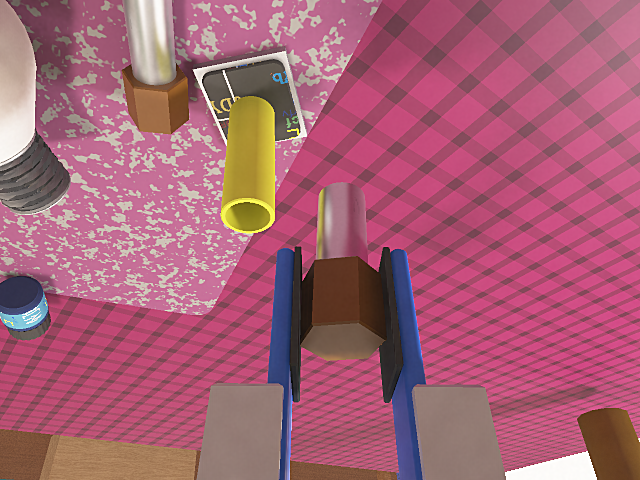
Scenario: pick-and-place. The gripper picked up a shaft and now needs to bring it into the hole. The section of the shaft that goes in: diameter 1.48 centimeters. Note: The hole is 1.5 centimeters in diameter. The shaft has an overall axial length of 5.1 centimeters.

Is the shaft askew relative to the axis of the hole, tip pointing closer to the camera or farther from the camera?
Farther
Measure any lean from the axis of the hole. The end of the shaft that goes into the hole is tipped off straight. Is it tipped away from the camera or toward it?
away
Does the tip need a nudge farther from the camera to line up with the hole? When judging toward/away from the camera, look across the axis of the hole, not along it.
Yes
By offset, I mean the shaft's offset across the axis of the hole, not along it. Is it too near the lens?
Yes
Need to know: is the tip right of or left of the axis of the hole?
Right
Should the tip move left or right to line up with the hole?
Left
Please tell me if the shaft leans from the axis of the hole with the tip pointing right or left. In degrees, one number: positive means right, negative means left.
5
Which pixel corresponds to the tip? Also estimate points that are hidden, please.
x=341, y=196
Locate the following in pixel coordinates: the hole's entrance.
x=248, y=217
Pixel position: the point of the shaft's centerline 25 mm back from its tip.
x=341, y=259
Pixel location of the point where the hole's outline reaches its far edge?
x=250, y=231
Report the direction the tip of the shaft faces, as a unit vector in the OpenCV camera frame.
[0.03, -0.77, 0.64]
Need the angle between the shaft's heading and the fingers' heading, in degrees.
2
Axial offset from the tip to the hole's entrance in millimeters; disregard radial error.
1.8 mm
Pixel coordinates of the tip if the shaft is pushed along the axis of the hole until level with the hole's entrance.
x=341, y=192
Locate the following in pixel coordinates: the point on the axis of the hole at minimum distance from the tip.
x=247, y=221
